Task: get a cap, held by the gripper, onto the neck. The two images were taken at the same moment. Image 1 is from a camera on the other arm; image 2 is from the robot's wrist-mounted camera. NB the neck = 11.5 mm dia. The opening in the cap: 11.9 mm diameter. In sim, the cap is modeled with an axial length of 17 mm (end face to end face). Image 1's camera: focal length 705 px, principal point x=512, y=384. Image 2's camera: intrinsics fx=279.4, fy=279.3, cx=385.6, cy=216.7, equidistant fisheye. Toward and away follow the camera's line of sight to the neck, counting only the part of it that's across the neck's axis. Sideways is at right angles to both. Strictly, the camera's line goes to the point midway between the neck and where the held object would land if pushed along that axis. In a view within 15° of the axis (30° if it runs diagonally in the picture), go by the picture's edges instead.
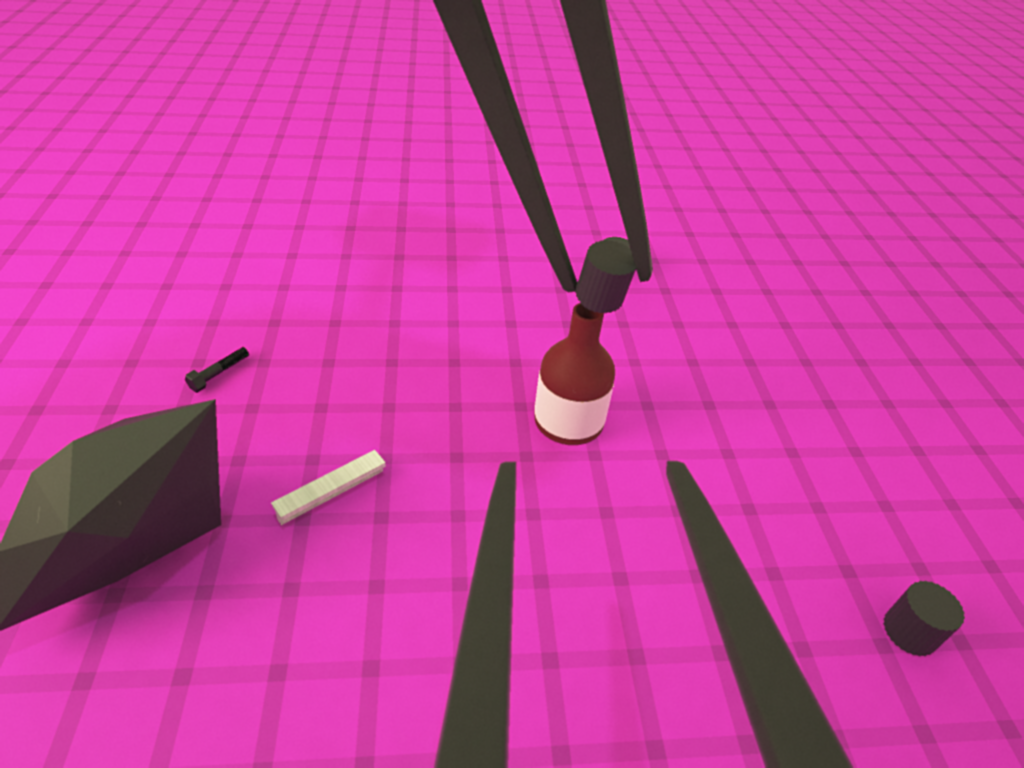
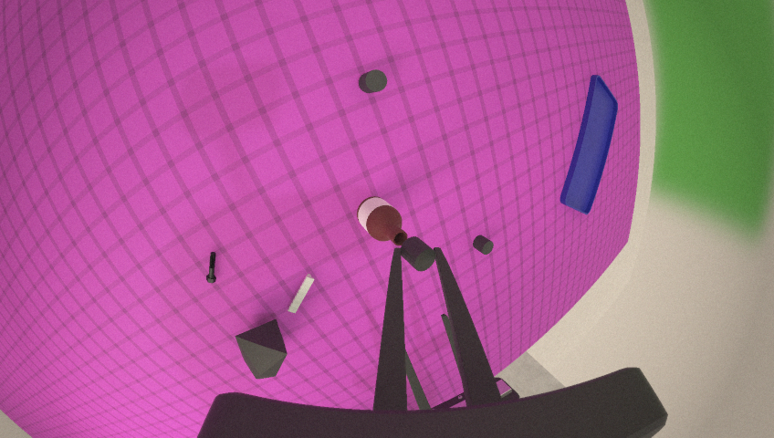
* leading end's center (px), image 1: x=599, y=295
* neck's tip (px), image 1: x=588, y=311
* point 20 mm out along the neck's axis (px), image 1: x=596, y=264
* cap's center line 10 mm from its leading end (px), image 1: x=606, y=274
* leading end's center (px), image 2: x=410, y=247
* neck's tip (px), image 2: x=400, y=238
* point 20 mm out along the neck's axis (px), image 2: x=413, y=251
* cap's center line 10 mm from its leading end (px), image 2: x=418, y=254
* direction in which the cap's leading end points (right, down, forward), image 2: [-0.49, -0.40, 0.77]
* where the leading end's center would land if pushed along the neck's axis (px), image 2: x=404, y=241
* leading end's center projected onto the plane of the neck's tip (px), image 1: x=595, y=317
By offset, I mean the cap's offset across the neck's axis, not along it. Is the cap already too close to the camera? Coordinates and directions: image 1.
Yes
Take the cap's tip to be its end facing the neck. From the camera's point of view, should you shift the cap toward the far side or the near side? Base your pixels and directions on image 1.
The far side
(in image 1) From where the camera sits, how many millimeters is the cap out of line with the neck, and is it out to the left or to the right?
2.8 mm, to the right
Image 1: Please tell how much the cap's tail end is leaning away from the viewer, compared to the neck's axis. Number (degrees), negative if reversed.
-6
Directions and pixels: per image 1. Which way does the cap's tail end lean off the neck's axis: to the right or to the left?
right
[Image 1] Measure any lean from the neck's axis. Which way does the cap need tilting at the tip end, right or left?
Right
